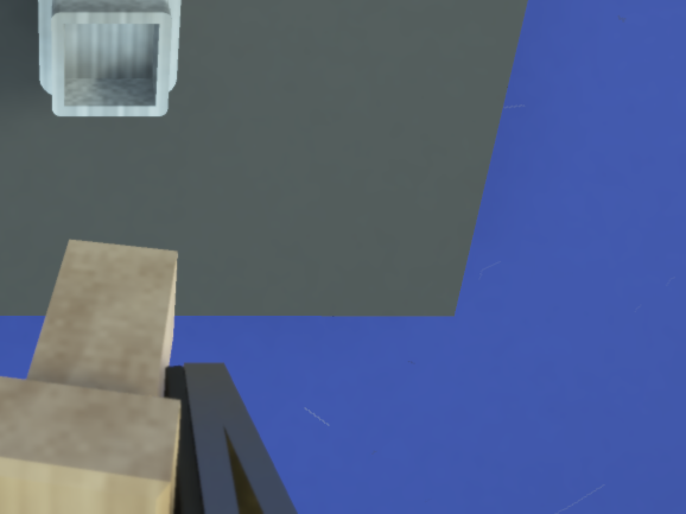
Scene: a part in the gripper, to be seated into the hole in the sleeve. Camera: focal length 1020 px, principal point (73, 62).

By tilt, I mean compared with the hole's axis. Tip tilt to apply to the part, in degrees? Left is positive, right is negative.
+10°
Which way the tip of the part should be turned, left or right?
It should be turned to the left.
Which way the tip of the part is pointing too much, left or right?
It points too much to the right.
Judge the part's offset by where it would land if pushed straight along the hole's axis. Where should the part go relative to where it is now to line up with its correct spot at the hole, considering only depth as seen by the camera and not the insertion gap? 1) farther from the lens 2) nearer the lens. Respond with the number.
2
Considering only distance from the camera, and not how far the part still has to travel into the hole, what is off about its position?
It is too far from the camera
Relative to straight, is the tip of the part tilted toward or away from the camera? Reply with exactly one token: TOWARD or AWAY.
AWAY
